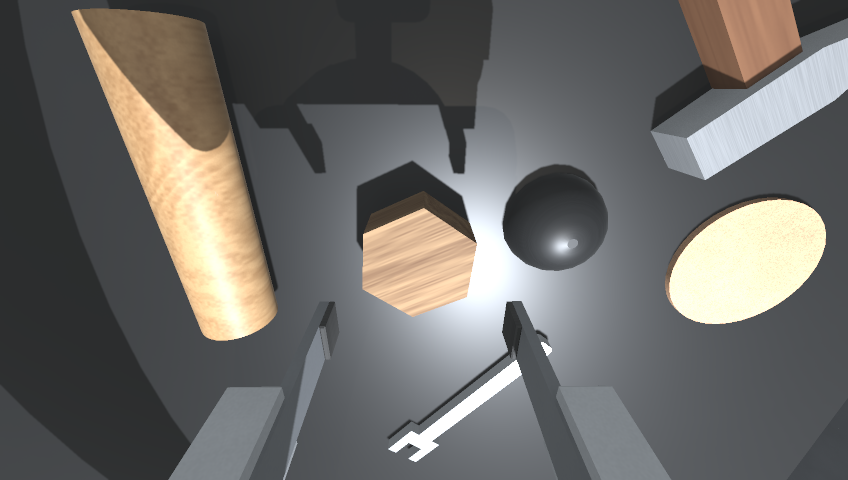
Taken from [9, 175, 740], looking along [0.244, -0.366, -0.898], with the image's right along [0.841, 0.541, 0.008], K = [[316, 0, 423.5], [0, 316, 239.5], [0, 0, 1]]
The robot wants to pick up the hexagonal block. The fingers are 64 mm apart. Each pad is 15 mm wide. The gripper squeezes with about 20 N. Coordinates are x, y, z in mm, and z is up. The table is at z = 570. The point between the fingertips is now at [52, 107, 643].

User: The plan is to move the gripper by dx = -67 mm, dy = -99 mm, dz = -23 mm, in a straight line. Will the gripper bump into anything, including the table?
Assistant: No.

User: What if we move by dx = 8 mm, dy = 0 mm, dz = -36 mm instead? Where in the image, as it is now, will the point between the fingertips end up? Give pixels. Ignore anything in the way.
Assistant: [434, 275]

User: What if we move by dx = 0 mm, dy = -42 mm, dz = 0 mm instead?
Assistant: [368, 381]

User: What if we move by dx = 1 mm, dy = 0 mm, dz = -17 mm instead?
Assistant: [422, 291]

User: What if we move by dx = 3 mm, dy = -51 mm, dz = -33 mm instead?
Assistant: [374, 341]
